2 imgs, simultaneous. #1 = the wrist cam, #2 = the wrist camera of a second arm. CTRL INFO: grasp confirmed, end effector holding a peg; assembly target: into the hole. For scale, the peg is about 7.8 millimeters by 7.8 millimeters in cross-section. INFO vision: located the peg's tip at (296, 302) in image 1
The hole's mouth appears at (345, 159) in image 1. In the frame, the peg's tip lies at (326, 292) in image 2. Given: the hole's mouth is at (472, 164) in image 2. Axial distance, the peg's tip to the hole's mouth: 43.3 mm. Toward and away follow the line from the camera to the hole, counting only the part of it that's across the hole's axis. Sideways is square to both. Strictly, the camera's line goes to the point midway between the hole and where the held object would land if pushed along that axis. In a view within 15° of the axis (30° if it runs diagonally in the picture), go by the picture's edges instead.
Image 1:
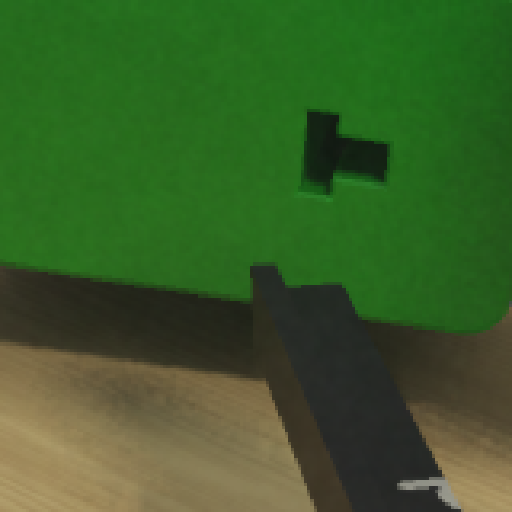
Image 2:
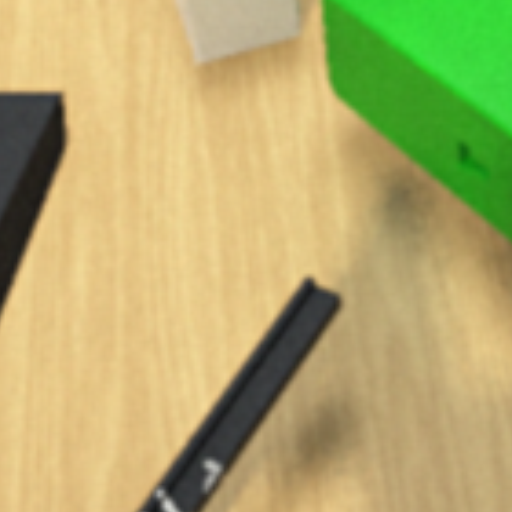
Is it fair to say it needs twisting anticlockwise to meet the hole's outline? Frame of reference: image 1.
No

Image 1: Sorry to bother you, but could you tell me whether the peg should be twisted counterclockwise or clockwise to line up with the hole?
Clockwise

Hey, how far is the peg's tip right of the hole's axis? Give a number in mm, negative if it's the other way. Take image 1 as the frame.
0.9

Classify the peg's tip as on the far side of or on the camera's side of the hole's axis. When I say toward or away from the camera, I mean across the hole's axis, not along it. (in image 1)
far side

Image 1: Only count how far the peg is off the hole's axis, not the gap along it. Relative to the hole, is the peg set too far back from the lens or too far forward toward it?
Too far back from the lens, 1.4 mm.

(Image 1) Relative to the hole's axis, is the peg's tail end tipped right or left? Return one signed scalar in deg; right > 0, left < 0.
16

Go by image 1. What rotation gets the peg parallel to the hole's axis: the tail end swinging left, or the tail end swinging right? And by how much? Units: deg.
16° left
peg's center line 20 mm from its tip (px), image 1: (336, 390)
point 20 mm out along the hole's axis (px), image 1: (323, 210)
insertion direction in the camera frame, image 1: [-0.02, -0.38, 0.92]
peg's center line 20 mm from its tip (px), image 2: (271, 371)
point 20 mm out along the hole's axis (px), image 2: (407, 218)
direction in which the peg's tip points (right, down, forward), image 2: [0.51, -0.61, 0.61]
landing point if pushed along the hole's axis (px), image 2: (474, 170)
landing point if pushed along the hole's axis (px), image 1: (348, 174)

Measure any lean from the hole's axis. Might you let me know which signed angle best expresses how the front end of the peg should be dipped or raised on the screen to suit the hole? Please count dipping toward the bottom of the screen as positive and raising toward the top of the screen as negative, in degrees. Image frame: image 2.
+14°
